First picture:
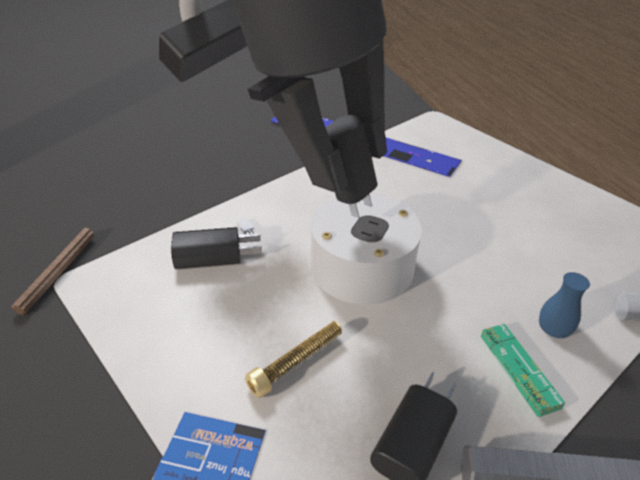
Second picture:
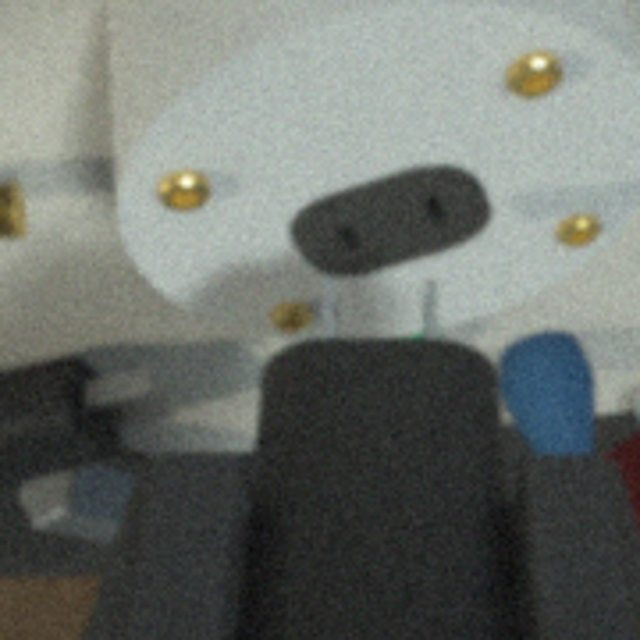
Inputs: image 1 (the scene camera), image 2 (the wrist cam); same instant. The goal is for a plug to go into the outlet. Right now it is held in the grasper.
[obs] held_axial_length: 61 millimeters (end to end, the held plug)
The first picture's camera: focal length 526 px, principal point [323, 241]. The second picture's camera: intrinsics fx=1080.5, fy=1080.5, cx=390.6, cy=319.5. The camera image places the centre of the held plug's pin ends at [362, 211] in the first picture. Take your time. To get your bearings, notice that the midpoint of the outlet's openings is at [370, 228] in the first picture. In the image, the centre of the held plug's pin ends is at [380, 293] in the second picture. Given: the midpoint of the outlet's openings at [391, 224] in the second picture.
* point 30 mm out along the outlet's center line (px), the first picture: [373, 191]
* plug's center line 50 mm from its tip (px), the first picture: [345, 143]
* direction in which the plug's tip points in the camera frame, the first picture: [0.24, 0.76, 0.61]
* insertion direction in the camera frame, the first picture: [-0.02, 0.75, 0.66]
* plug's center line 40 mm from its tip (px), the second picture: [379, 573]
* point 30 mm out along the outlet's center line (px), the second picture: [430, 420]
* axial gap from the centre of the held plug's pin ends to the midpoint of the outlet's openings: 14 mm
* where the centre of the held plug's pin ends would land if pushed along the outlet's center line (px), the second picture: [364, 207]
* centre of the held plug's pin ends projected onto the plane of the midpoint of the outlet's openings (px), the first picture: [360, 227]

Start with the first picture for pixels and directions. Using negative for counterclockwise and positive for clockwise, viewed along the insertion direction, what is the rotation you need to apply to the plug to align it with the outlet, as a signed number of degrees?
-18.8°

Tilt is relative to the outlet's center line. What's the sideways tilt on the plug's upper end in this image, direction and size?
Left, 15.4°

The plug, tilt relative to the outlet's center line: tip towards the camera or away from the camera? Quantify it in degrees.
towards, 0.3°

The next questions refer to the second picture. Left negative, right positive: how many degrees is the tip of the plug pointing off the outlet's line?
7.5°
